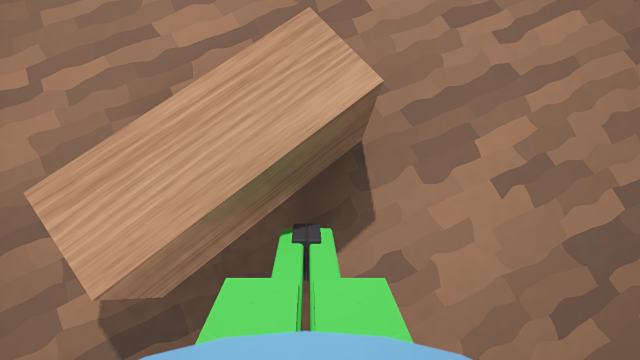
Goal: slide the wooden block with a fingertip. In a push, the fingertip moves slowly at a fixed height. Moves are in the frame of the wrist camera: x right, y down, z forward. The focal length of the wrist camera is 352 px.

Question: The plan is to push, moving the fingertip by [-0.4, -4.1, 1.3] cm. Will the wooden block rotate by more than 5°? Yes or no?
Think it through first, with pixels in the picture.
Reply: The push goes from [306, 242] to [298, 146].
In the picture, it goes mostly up.
The center of mass is at [232, 160]. Projected to the push's height, it's at [236, 168].
The push's line passes right of the center of mass.
Pushing up, right of the center of mass, turns it counterclockwise.
Answer: Yes

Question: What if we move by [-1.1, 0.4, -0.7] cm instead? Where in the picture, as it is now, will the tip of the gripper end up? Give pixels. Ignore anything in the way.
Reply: [277, 255]
